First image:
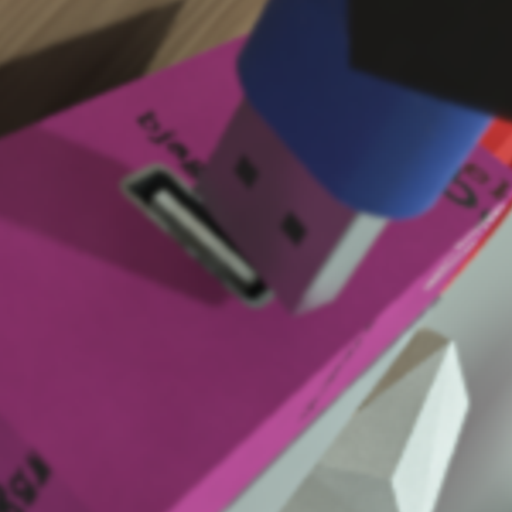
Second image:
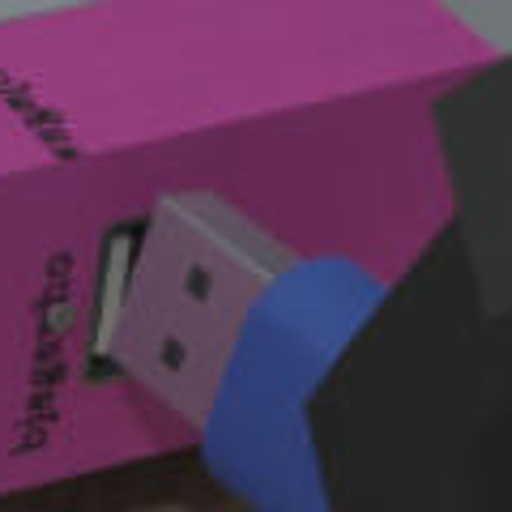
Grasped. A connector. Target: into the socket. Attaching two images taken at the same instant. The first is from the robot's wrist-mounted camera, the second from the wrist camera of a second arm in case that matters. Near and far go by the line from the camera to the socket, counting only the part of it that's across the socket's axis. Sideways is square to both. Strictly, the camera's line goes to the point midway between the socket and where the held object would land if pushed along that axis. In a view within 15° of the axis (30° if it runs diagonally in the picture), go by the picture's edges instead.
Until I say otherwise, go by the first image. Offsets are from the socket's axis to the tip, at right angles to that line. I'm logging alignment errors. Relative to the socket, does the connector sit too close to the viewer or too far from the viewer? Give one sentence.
It sits too close to the viewer.
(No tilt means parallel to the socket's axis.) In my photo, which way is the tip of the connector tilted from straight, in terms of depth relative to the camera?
Away from the camera
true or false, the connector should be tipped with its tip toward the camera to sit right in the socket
true
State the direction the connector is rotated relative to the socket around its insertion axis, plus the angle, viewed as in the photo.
clockwise, 13.3°
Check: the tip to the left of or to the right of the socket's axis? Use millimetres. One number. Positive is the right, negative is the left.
3.8
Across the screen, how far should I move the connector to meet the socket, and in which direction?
3.8 mm to the left
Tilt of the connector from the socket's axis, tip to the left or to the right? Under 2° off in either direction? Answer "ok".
ok
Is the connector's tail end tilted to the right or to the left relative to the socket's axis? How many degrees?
1.4° left
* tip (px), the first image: (259, 244)
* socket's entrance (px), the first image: (204, 232)
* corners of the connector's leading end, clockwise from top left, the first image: (188, 190), (232, 176), (334, 300), (290, 319)
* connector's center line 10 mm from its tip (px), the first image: (317, 150)
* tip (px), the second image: (155, 271)
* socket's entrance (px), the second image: (131, 299)
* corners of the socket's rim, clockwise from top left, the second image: (109, 229), (177, 213), (151, 365), (86, 382)
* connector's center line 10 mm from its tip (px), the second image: (255, 349)
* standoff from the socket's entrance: 2.4 mm
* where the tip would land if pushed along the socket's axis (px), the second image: (136, 251)
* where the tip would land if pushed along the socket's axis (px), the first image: (244, 267)
